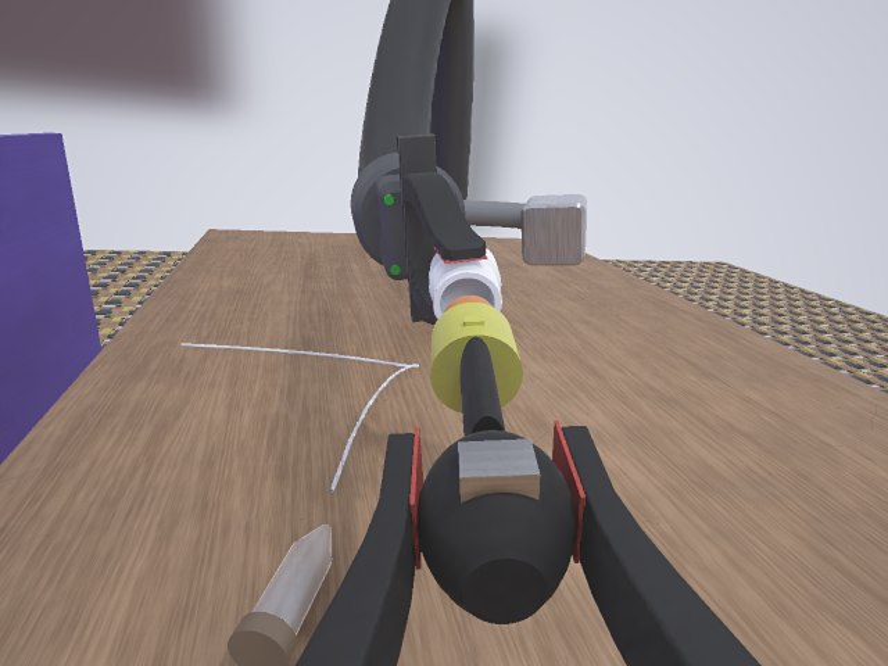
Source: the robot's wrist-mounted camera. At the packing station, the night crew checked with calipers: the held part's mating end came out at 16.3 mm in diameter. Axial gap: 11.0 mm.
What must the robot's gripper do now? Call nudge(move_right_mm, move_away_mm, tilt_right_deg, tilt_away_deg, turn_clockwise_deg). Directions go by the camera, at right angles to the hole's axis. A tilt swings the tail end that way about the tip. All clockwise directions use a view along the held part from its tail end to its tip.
nudge(0.0, -0.4, 0, 0, 0)
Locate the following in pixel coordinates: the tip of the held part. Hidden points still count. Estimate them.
(469, 319)
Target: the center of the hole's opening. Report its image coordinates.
(467, 304)
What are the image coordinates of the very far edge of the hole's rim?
(470, 328)
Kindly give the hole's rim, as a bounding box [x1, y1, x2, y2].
[440, 278, 494, 328]
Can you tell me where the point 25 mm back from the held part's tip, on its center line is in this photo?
(474, 359)
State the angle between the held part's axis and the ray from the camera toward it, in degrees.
24
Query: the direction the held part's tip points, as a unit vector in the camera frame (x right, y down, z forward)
[-0.01, -0.43, 0.90]
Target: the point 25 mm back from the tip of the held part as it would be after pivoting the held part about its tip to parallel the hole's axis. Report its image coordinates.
(474, 359)
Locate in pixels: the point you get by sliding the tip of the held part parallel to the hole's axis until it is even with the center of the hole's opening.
(467, 305)
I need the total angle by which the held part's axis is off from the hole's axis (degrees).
0
